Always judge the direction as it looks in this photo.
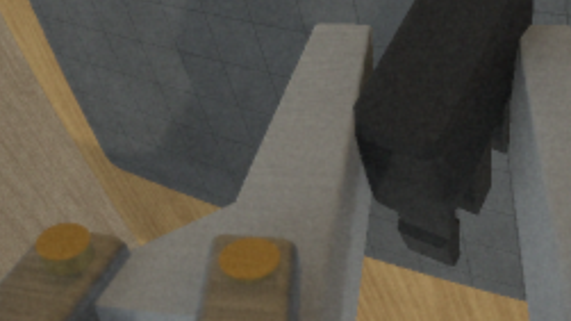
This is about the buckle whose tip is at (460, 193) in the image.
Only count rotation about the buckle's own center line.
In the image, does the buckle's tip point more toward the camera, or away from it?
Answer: away

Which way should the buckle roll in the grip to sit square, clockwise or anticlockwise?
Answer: anticlockwise
